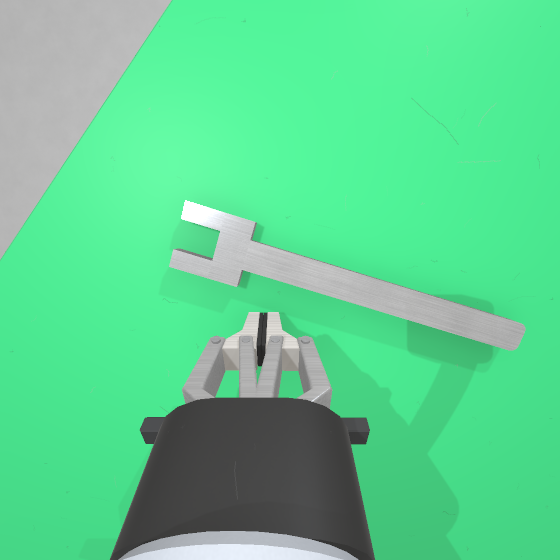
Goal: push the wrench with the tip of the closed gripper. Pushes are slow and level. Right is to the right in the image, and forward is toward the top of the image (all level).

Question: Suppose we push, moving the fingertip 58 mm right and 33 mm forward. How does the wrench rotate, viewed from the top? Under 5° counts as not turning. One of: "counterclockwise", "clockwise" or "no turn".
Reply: no turn

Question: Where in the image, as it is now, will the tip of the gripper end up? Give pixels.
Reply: (364, 267)

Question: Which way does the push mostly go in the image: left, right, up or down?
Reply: right

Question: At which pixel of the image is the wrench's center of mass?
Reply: (336, 281)
